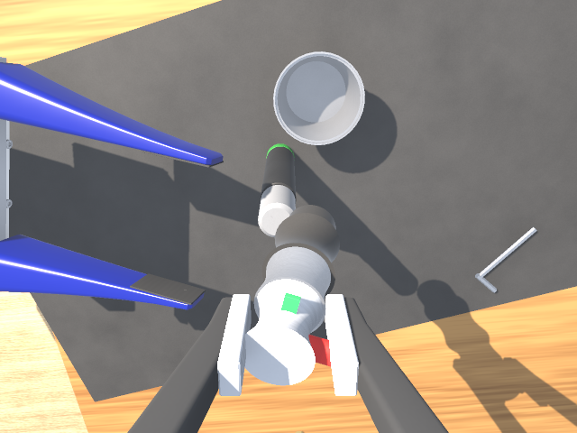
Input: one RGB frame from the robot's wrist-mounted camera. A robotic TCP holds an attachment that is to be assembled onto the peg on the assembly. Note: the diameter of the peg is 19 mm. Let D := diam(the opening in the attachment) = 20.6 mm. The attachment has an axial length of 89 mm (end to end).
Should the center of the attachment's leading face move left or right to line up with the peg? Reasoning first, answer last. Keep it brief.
Leading end at [311, 226], peg at [276, 222]
Gap along the axis ≈ 4.3 mm
Pushed straight on, it lands at [310, 223]
Its miss has a component of 33.8 px right
Scale that way ≈ 2.02 px/mm
Offset = 33.8 / 2.02 = 16.7 mm
Answer: Left
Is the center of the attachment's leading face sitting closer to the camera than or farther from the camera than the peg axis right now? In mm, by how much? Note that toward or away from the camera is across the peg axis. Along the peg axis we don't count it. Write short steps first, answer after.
Leading end at [311, 226], peg at [276, 222]
Gap along the axis ≈ 4.3 mm
Pushed straight on, it lands at [310, 223]
Its miss has a component of 2.3 px farther from the camera
Scale that way ≈ 1.85 px/mm
Offset = 2.3 / 1.85 = 1.2 mm
Answer: 1.2 mm farther
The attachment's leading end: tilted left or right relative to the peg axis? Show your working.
Leading end at [311, 226]
50 mm back along its center line: [295, 285]
If it were straight, that would be at [317, 279]
The difference has a component of 21.8 px left
At about 2.57 px/mm, that's 21.8 / 2.57 = 8.5 mm
Its back end leans asin(8.5 / 50) = 10° that way, so its leading end points right
Answer: Right
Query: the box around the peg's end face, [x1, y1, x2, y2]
[261, 208, 291, 235]
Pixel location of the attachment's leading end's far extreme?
[311, 248]
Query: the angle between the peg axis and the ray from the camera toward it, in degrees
23
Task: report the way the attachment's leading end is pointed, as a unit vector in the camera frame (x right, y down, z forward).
[0.17, -0.44, 0.88]
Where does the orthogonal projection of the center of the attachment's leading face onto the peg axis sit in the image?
[276, 225]
